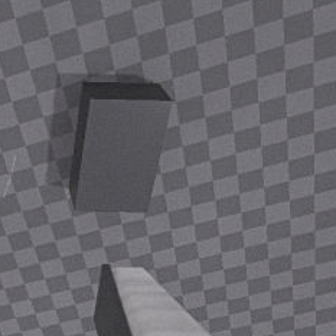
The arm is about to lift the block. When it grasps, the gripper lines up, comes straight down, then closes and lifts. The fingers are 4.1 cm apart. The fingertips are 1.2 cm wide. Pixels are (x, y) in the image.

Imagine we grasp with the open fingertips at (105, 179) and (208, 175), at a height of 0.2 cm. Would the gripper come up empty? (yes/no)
yes
